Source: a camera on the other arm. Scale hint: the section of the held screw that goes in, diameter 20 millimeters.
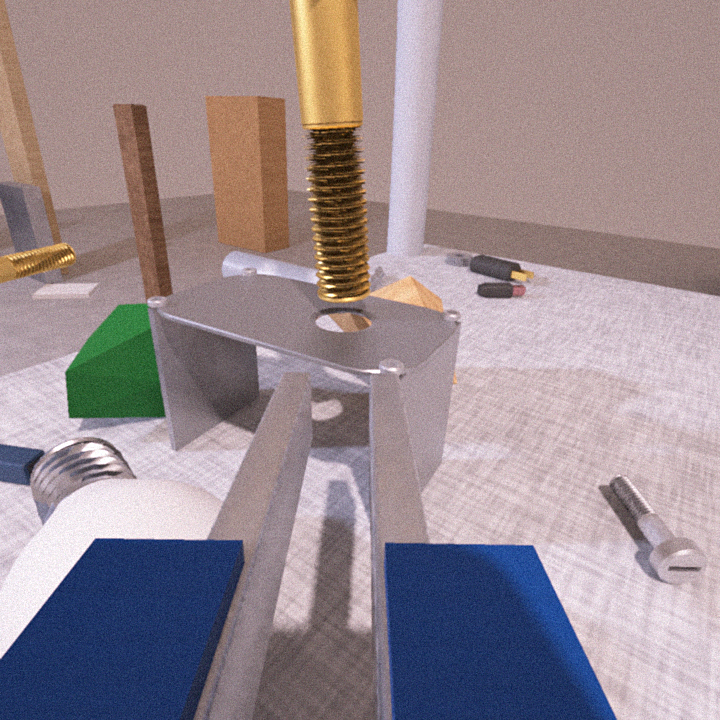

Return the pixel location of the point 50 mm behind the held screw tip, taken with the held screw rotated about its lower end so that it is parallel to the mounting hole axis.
(348, 144)

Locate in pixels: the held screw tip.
(344, 294)

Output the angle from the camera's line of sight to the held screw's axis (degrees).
71.5°

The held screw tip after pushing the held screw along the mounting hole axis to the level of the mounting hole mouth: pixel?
(344, 310)

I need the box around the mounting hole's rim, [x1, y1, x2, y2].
[315, 309, 372, 329]

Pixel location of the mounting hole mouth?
(343, 318)

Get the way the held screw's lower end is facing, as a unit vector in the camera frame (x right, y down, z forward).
[0.05, 0.89, 0.44]

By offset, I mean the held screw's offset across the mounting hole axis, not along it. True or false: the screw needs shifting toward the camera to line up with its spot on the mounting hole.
True

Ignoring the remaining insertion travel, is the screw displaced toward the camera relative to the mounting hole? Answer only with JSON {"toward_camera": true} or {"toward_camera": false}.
{"toward_camera": false}

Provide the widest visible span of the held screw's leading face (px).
49 px

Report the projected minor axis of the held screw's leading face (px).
16 px

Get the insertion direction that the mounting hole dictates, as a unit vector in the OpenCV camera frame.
[-0.04, 0.90, 0.44]

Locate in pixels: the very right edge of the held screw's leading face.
(369, 293)

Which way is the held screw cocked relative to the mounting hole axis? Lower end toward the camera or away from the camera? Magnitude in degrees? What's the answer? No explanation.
away, 0.2°
